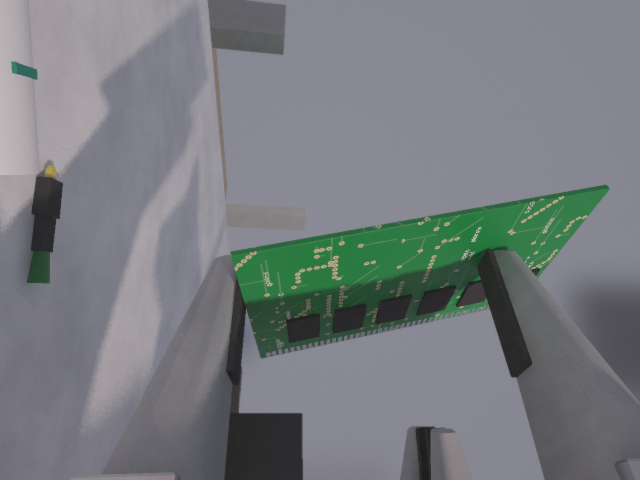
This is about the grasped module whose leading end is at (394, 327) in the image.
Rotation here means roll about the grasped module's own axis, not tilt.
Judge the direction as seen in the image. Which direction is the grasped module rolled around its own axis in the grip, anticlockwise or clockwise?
Anticlockwise
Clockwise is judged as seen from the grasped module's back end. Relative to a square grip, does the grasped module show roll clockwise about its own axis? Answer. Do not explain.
No
